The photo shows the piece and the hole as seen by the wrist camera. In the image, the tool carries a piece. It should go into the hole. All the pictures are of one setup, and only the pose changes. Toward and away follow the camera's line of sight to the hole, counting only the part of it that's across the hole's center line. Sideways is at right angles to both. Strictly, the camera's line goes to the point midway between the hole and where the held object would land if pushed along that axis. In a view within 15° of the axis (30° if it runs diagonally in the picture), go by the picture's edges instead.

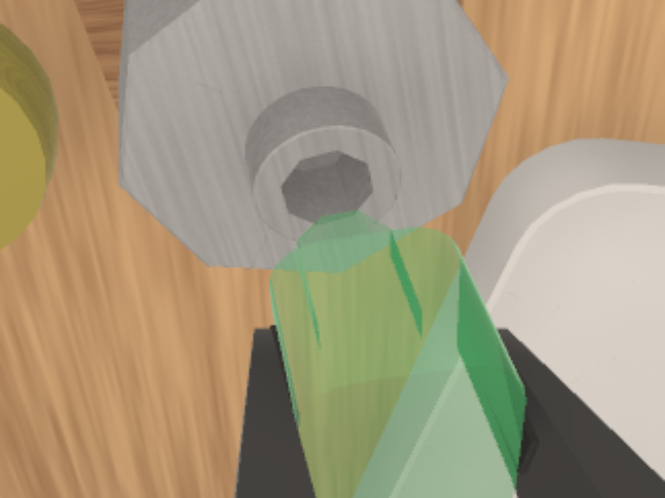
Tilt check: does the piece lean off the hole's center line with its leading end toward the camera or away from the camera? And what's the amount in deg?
0°
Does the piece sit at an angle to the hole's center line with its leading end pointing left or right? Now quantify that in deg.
Left, 1°
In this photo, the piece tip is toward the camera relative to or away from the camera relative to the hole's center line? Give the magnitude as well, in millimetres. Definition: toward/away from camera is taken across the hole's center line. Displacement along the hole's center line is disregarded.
Away, 2 mm
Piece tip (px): (343, 246)
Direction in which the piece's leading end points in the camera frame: [-0.01, -0.61, 0.79]

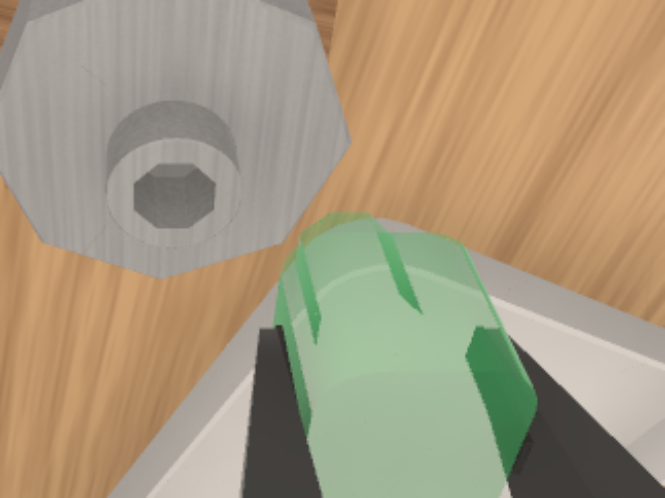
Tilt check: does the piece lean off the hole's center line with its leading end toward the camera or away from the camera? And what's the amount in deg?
Away, 1°
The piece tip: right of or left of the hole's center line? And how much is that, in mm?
Right, 27 mm
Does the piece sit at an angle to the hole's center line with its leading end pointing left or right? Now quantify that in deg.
Left, 1°
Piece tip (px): (342, 246)
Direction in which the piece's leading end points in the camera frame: [-0.01, -0.61, 0.80]

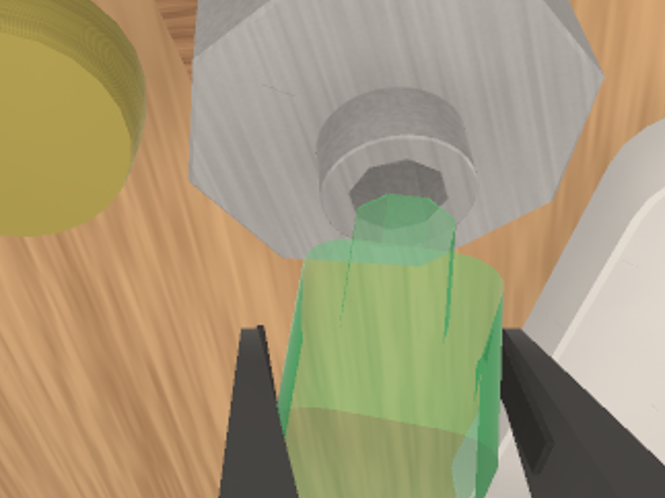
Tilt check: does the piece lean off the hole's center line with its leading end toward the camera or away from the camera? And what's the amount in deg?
Toward, 6°
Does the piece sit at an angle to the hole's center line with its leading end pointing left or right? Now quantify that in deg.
Right, 12°
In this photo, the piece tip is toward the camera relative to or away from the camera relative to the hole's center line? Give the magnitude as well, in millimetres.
Toward, 3 mm
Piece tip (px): (404, 223)
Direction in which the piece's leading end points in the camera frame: [0.27, -0.77, 0.58]

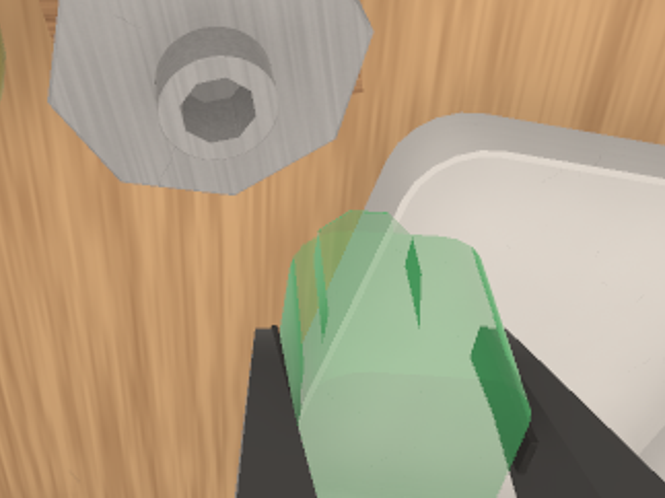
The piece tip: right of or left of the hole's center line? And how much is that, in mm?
Right, 20 mm
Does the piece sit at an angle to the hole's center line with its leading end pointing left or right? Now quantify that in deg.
Right, 5°
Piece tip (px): (361, 245)
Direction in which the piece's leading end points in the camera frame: [0.09, -0.62, 0.78]

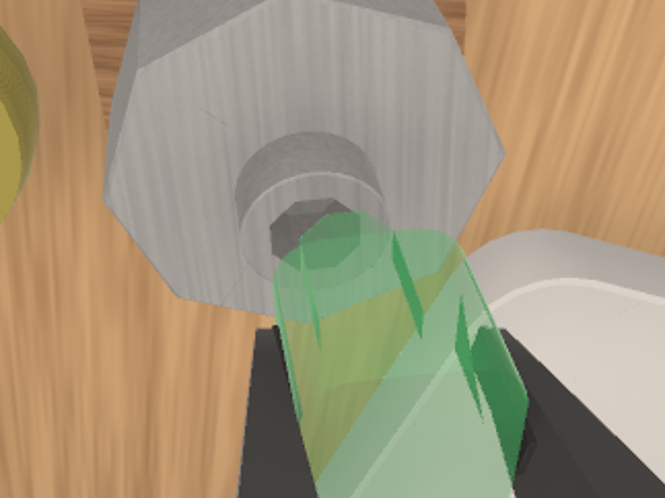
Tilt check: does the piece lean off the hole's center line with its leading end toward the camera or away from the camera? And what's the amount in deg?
Toward, 3°
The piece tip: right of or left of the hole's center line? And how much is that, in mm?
Right, 4 mm
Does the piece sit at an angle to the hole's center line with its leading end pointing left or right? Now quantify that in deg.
Left, 1°
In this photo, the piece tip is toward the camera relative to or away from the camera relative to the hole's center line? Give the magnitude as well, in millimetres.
Toward, 2 mm
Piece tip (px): (345, 245)
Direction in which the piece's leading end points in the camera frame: [0.00, -0.62, 0.79]

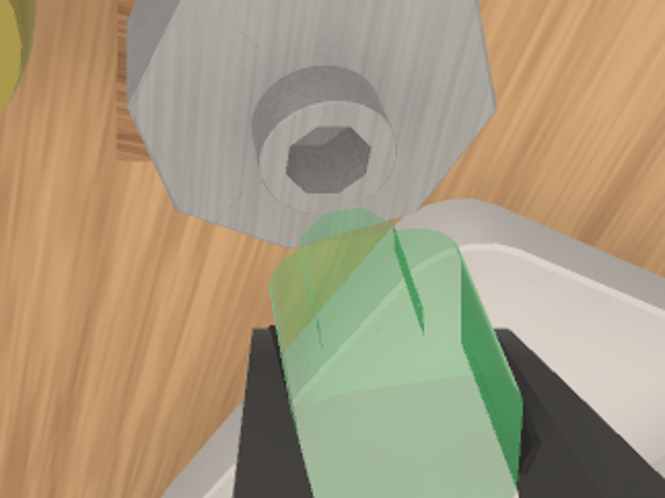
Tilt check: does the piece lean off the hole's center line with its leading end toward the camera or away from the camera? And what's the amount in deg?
Toward, 2°
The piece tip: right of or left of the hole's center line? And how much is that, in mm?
Left, 1 mm
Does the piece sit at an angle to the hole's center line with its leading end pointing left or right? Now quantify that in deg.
Right, 1°
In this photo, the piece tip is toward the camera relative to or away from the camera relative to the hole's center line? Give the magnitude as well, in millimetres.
Toward, 2 mm
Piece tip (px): (346, 242)
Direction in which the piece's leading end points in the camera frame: [0.00, -0.64, 0.77]
